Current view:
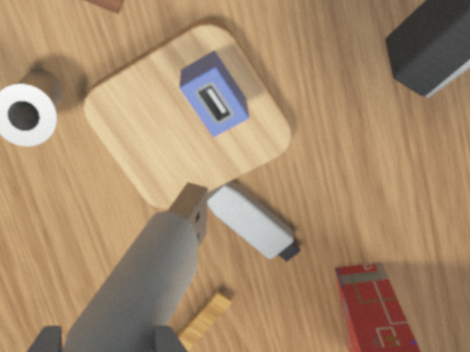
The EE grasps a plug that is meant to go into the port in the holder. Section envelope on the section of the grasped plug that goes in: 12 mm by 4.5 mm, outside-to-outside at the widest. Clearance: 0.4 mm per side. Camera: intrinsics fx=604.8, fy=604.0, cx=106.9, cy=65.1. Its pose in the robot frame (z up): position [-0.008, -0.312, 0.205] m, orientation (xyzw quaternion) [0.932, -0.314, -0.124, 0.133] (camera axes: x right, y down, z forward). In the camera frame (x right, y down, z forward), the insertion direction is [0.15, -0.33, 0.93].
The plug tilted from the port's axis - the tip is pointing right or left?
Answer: right

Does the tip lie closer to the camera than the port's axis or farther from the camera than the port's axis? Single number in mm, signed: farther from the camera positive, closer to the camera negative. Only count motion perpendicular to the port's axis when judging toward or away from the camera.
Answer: -11

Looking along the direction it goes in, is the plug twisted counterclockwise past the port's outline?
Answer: No.

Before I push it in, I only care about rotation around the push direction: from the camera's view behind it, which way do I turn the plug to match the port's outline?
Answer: Counterclockwise

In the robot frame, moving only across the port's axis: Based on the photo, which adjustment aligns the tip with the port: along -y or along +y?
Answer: -y

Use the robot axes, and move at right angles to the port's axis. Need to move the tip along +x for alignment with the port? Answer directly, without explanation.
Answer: no

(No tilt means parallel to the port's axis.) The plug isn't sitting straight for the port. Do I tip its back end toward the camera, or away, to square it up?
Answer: Toward

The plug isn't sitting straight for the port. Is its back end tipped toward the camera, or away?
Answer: Away

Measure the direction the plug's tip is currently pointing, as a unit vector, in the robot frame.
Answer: [0.34, -0.14, -0.93]

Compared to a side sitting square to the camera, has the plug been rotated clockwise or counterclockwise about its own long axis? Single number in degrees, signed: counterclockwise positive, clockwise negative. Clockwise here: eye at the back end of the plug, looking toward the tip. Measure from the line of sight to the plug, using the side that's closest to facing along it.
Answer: 24

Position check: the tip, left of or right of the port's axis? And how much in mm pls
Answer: 5 mm left

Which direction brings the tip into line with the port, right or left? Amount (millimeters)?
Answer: 5 mm right
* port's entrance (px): (214, 103)
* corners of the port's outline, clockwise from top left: (197, 92), (211, 84), (231, 114), (217, 121)
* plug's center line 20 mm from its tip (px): (156, 272)
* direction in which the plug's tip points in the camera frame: [0.48, -0.39, 0.79]
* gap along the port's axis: 83 mm
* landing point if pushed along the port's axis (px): (199, 71)
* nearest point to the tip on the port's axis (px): (221, 256)
